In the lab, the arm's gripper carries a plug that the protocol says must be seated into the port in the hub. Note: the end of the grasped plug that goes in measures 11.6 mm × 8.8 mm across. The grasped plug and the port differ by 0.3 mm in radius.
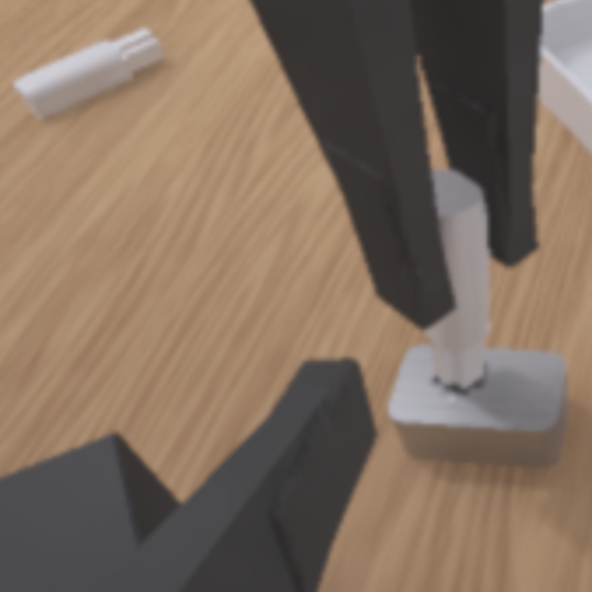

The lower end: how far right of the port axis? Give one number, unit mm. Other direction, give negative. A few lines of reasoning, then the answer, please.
Lower end at (458, 369), port at (458, 373)
Gap along the axis ≈ 1.5 mm
Pushed straight in, it lands at (459, 373)
Its miss has a component of 0.4 px right
Scale that way ≈ 4.02 px/mm
Offset = 0.4 / 4.02 = 0.1 mm
Answer: 0.1
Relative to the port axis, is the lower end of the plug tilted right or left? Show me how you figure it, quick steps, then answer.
Lower end at (458, 369)
50 mm back along its center line: (446, 206)
If it were straight, that would be at (417, 208)
The difference has a component of 28.5 px right
At about 5.08 px/mm, that's 28.5 / 5.08 = 5.6 mm
Its upper end leans asin(5.6 / 50) = 6° that way, so its lower end points left
Answer: left
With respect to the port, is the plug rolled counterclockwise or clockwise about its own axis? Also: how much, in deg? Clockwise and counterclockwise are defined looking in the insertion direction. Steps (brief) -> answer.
Across its lower end, its midline runs from (444, 378) to (471, 360)
Matched to the port, that would run from (454, 382) to (461, 356)
So it's rolled about 37° clockwise
Answer: 37° clockwise
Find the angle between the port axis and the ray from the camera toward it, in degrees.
41
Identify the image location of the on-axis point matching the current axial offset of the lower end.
(457, 369)
